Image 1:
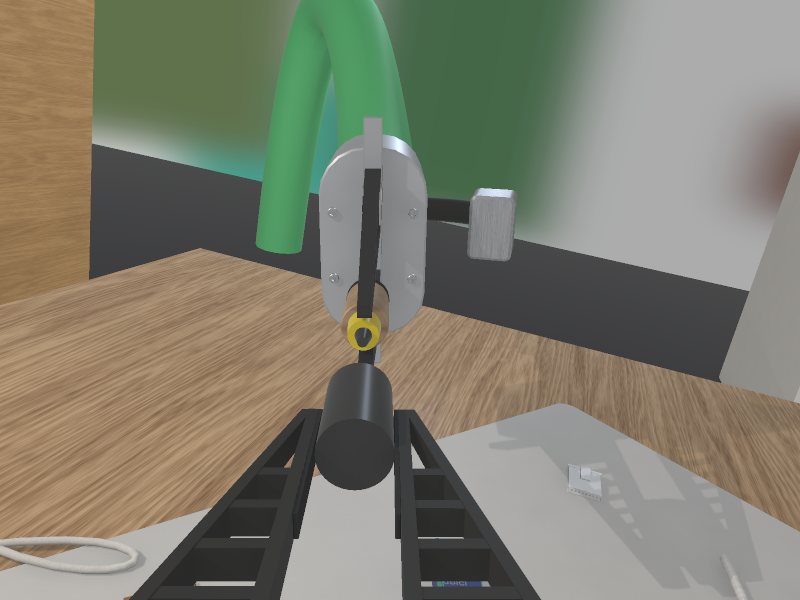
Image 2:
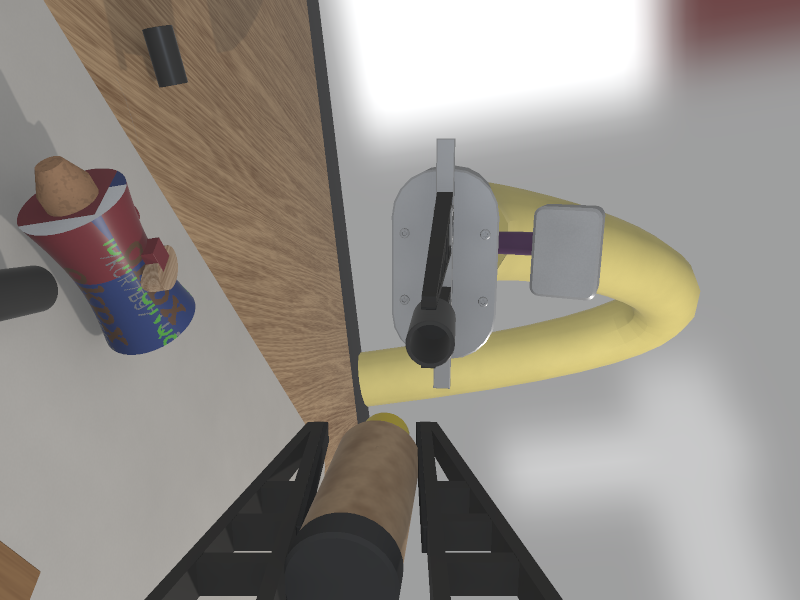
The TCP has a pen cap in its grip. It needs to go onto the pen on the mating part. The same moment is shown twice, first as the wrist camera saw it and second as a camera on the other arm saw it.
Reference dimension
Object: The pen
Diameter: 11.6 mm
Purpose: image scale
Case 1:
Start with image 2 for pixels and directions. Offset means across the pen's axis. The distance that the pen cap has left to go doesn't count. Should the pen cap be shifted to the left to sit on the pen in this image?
Yes

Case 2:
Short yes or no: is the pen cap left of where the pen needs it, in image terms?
No

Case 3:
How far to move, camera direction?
3 mm away from the camera.
